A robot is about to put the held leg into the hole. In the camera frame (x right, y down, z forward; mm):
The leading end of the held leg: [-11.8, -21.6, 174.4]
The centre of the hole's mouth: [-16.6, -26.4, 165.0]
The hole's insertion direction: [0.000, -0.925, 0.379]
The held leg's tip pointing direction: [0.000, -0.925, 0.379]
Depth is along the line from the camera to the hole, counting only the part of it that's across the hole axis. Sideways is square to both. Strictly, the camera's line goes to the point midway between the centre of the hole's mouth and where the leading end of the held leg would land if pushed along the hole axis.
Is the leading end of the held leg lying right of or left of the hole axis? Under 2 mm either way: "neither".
Right
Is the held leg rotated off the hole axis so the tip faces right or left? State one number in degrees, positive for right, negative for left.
0
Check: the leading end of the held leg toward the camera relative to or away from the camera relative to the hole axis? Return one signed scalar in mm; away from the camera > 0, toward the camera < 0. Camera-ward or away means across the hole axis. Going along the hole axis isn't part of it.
10.0
